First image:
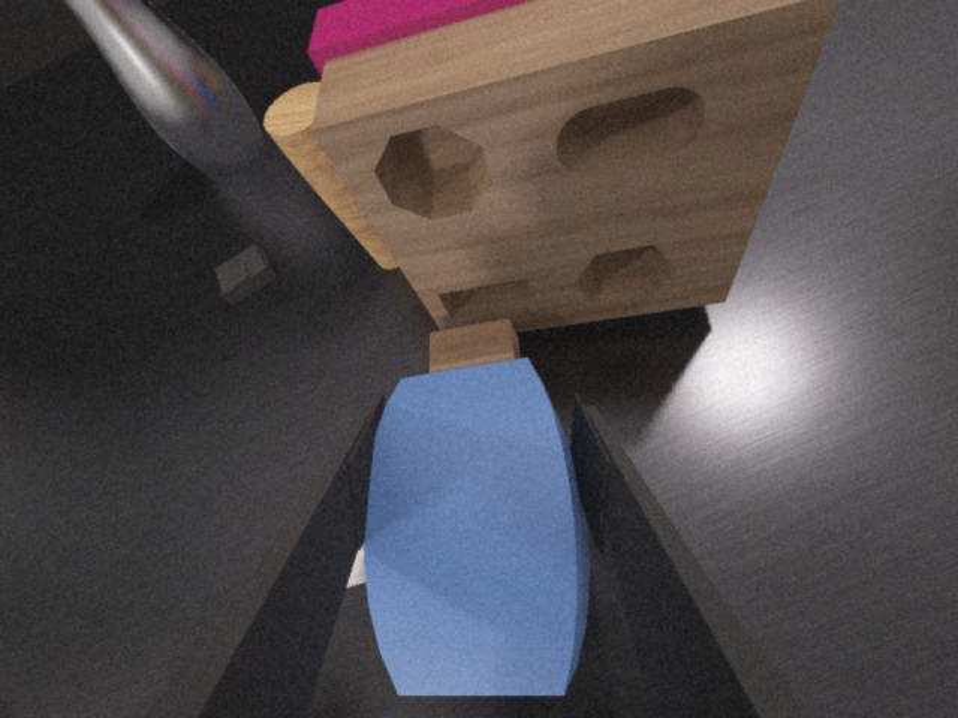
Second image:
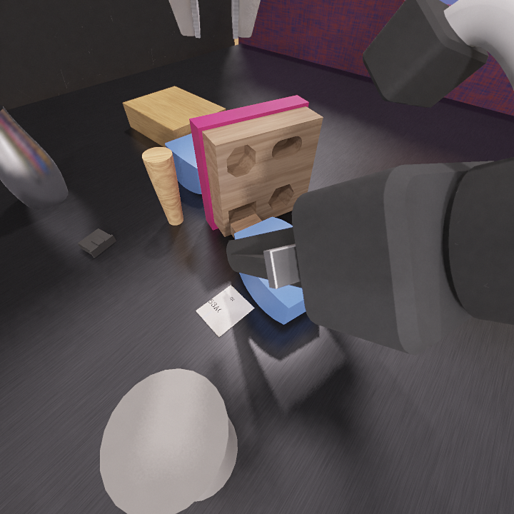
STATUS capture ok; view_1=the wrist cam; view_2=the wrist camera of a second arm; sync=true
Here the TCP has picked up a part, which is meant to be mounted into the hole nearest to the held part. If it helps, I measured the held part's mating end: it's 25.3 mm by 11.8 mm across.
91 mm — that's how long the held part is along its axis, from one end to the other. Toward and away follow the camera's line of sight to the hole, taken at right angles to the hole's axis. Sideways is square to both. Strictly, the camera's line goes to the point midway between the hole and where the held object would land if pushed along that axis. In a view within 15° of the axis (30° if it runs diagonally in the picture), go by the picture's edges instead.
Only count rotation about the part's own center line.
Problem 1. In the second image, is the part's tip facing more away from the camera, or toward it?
away
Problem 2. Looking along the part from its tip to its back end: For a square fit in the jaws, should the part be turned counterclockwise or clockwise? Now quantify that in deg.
counterclockwise, 16 degrees
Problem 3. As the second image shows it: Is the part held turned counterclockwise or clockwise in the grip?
counterclockwise
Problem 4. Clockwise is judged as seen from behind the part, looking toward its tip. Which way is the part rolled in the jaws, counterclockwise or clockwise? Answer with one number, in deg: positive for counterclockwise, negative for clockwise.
16
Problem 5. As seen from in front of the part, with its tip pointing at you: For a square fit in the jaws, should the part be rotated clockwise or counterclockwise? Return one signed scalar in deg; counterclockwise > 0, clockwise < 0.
16
